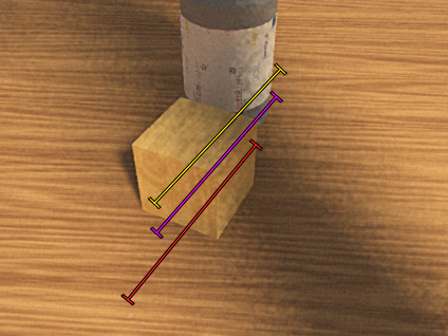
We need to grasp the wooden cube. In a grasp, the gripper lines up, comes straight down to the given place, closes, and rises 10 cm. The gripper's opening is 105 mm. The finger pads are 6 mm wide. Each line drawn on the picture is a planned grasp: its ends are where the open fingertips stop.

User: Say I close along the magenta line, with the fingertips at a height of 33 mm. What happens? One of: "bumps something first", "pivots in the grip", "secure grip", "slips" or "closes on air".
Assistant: secure grip
